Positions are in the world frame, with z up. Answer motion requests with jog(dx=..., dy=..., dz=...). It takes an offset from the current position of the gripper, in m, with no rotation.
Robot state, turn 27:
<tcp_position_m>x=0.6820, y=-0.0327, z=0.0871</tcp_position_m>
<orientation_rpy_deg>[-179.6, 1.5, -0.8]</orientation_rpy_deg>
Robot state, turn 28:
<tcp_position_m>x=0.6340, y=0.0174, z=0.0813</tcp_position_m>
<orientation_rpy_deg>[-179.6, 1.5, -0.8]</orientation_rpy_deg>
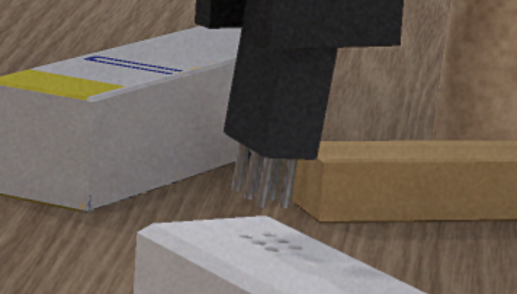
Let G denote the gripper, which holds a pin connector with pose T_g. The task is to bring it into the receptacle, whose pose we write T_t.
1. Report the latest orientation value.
[-179.6, 1.5, -0.8]

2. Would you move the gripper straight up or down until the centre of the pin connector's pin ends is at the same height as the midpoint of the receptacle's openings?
jog(dx=0.0000, dy=0.0000, dz=-0.0065)

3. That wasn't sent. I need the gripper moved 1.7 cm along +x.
jog(dx=0.0170, dy=0.0000, dz=0.0000)
